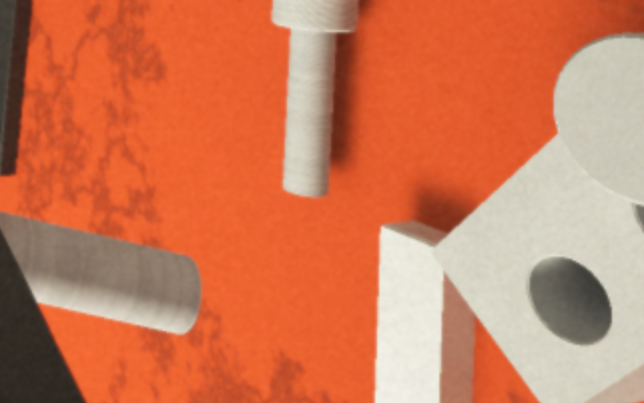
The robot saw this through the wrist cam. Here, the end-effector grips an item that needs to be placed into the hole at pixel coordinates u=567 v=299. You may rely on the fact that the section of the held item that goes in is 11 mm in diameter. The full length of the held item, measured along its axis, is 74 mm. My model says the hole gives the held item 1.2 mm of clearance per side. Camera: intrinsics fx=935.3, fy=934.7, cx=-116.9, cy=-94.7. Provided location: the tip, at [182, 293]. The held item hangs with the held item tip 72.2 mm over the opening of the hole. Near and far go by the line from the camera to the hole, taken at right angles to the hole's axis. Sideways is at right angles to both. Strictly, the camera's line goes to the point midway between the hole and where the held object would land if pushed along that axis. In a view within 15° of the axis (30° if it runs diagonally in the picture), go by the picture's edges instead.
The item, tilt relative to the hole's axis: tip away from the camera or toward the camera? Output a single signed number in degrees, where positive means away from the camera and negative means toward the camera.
-4

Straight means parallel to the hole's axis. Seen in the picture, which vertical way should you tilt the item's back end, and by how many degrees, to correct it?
Down, 18°

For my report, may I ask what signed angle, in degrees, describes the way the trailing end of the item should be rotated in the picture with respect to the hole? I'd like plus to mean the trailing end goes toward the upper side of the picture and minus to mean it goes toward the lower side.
-18°

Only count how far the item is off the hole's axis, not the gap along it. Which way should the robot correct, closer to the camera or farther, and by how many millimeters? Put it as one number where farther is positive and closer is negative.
-2.9 mm

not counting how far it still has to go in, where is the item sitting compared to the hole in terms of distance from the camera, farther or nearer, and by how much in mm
farther, 2.9 mm

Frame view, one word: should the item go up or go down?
down
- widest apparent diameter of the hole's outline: 98 px
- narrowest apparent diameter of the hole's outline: 68 px
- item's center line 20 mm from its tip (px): [55, 264]
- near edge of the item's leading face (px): [201, 288]
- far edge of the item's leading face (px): [163, 298]
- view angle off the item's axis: 61°
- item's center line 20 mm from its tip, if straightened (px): [63, 310]
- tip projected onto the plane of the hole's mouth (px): [527, 245]
